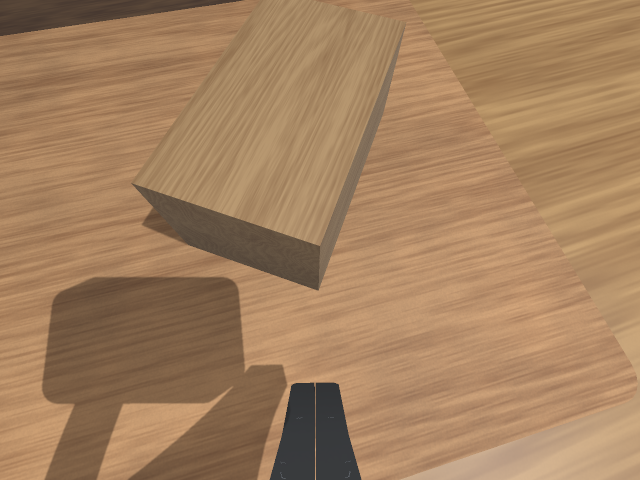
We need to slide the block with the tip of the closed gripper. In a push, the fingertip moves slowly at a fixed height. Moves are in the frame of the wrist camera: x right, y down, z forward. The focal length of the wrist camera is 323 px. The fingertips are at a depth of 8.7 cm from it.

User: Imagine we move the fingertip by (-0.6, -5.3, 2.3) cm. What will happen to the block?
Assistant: It slides along with almost no turn.

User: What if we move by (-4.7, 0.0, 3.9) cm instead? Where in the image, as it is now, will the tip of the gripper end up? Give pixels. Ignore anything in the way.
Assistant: (196, 345)

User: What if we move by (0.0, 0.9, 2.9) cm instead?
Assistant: (316, 380)

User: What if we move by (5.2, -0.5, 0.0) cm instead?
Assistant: (506, 375)

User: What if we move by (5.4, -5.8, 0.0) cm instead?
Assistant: (514, 177)

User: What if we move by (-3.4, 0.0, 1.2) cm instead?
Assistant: (204, 375)

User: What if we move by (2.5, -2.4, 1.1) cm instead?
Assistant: (399, 298)

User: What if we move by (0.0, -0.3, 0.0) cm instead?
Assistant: (315, 381)
